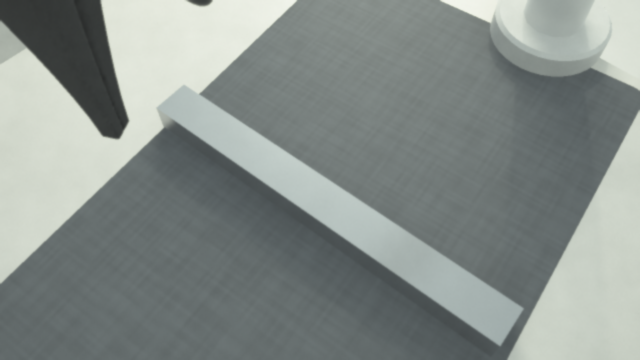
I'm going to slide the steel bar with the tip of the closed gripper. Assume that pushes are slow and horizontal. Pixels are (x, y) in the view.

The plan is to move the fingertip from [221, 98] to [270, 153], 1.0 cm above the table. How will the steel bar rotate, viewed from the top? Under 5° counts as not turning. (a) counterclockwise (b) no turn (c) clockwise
b
